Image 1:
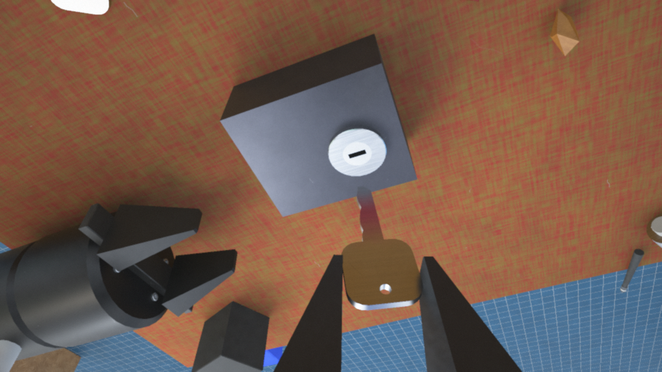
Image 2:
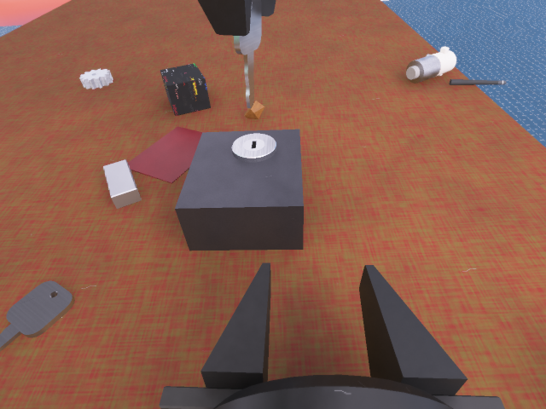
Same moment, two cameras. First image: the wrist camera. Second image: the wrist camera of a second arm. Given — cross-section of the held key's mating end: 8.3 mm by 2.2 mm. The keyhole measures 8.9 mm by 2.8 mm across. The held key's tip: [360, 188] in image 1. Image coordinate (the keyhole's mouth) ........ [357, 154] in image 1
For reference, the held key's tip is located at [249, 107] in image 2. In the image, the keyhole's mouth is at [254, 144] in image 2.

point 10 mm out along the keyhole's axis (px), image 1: [358, 166]
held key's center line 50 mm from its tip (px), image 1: [383, 284]
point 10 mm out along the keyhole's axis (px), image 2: [252, 131]
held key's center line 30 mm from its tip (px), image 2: [248, 54]
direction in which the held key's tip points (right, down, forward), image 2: [-0.02, 0.79, 0.61]
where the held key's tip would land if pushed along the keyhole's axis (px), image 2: [253, 144]
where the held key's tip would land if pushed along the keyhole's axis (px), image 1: [357, 153]
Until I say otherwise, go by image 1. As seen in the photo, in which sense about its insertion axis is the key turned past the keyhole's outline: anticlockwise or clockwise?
clockwise
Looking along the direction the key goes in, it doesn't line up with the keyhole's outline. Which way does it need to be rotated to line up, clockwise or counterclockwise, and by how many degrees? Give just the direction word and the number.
counterclockwise 20
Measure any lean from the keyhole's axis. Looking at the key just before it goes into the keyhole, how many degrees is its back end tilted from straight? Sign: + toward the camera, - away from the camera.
-3°
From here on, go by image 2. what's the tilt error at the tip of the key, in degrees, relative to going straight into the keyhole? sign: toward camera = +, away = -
+4°
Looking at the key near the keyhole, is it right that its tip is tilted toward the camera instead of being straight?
Yes
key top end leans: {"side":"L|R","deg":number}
{"side":"R","deg":5}
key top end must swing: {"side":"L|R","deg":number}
{"side":"L","deg":5}
